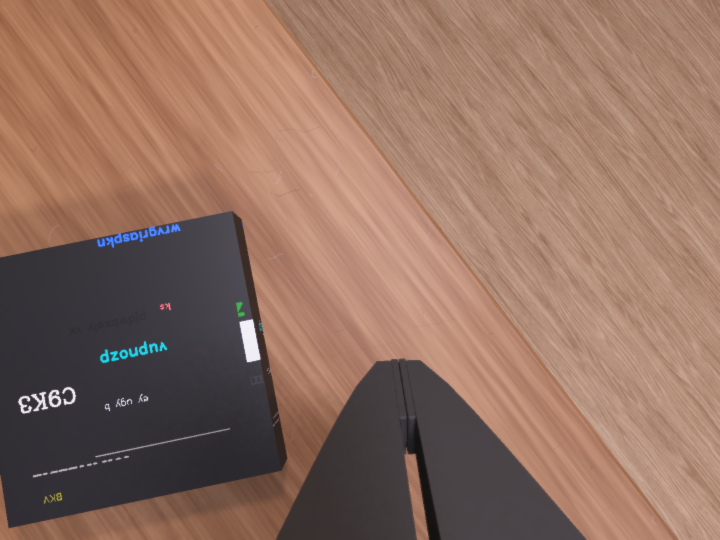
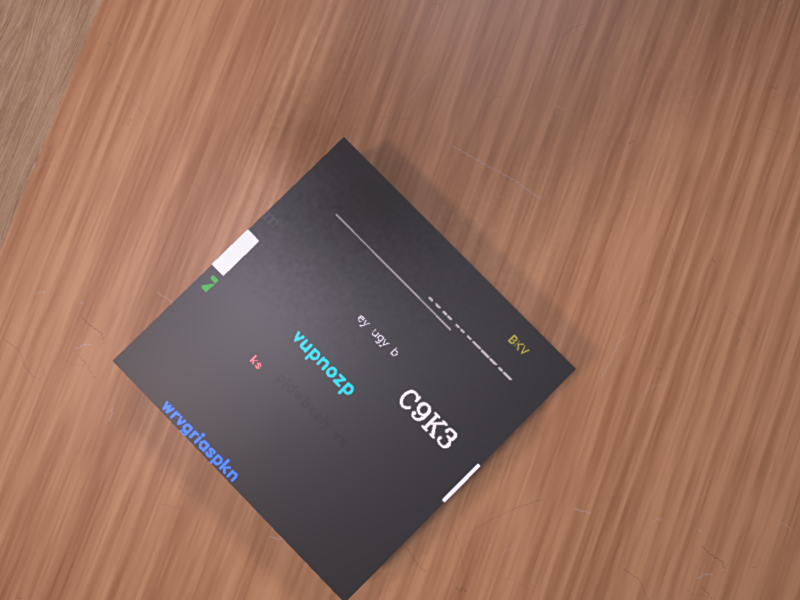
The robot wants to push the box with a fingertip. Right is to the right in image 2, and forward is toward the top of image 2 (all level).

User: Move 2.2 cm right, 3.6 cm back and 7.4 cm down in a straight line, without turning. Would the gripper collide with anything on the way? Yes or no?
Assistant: No
